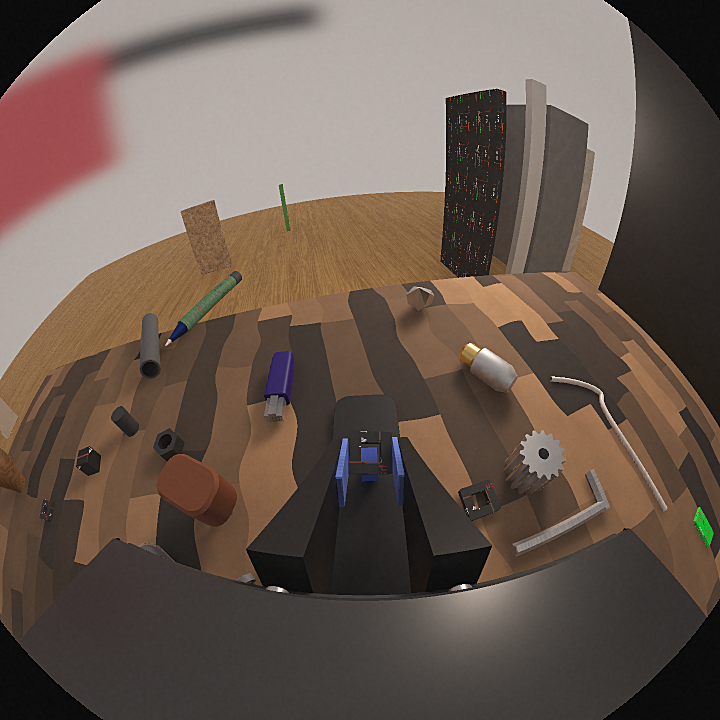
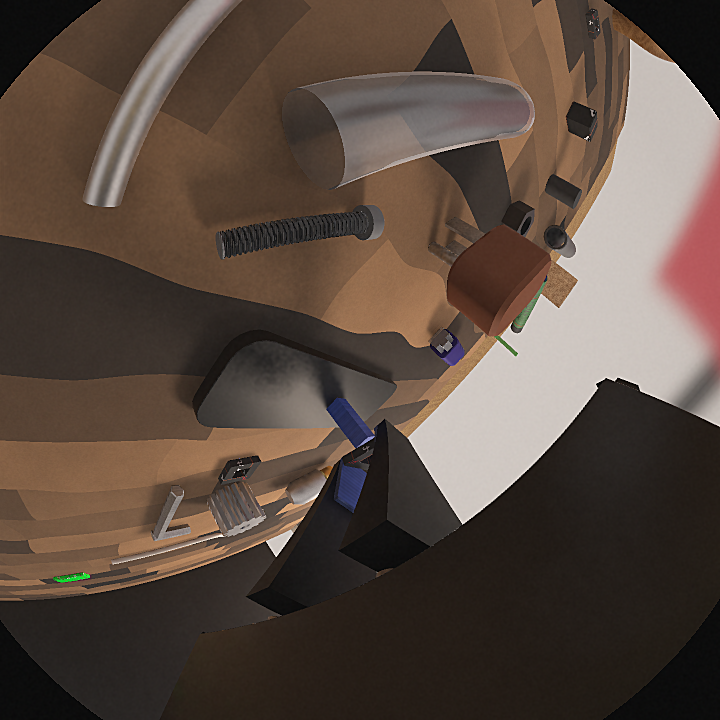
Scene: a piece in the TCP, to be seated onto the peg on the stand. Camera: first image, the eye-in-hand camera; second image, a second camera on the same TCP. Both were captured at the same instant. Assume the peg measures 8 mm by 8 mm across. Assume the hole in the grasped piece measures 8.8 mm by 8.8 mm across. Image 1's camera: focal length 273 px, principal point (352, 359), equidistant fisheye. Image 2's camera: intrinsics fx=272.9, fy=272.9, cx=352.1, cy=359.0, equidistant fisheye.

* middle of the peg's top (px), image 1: (368, 455)
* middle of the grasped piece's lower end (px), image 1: (369, 453)
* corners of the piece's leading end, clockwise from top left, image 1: (349, 432), (389, 433), (390, 474), (347, 473)
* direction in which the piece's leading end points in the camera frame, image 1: [-0.12, 0.46, 0.88]
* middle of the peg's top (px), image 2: (365, 442)
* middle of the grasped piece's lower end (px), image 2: (369, 451)
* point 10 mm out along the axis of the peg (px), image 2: (379, 459)
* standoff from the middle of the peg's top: 4.5 mm
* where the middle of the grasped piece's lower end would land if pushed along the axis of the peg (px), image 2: (363, 443)
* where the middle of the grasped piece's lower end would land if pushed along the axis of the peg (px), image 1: (369, 457)
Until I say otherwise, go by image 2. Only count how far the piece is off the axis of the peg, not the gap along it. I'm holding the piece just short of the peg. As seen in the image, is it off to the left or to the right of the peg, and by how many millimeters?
To the left, 1.0 mm
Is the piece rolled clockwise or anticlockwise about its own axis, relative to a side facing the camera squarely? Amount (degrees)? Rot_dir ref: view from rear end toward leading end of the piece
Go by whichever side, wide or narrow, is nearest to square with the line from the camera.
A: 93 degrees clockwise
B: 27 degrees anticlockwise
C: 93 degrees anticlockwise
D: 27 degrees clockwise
B
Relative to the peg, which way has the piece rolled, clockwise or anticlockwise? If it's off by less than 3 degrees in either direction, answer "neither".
neither
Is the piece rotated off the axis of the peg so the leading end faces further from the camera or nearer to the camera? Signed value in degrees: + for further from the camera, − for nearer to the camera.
13
